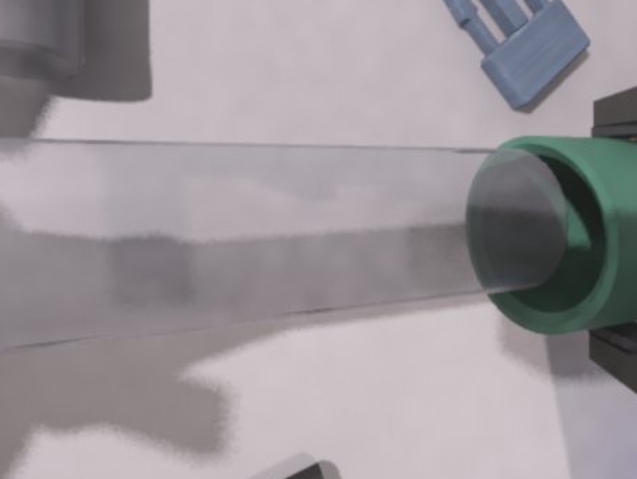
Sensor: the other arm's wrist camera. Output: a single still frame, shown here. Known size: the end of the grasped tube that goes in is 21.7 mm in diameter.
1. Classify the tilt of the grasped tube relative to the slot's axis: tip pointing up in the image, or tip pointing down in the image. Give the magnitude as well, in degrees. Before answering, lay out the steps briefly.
Tip at (514, 217)
50 mm back along its center line: (170, 235)
If it were straight, that would be at (170, 235)
The difference has a component of 0.3 px up in the image
At about 8.7 px/mm, that's 0.3 / 8.7 = 0.0 mm
Its rear end leans asin(0.0 / 50) = 0° that way
So: 0°

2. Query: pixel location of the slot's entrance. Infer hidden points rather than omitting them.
(525, 232)

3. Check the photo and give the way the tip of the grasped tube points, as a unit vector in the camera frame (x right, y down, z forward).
[0.94, -0.01, 0.34]

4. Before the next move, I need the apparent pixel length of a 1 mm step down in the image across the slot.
6.3

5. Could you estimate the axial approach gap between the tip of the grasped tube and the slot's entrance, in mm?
2.5

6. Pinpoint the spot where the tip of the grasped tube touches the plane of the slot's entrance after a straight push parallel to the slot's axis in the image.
(527, 216)
